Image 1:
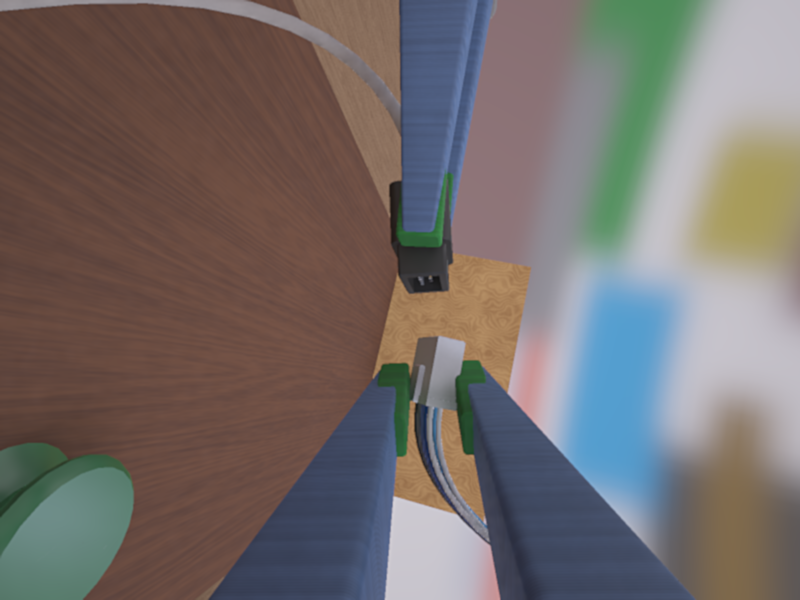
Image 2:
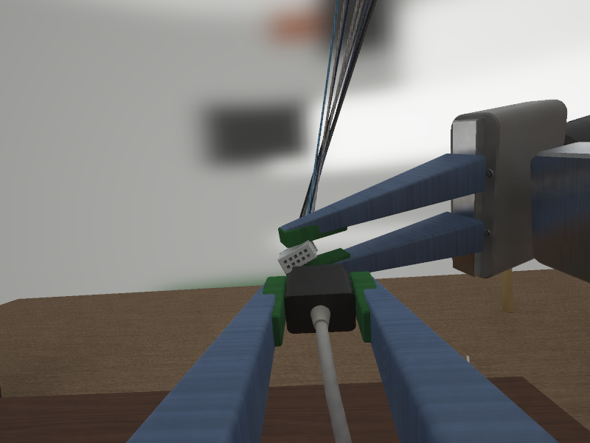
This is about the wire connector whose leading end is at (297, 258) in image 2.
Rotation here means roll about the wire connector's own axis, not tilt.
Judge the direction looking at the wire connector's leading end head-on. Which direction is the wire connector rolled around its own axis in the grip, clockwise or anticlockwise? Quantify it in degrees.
Anticlockwise, 22°
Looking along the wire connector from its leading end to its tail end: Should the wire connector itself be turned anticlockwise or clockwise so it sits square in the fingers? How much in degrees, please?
Clockwise, 22°
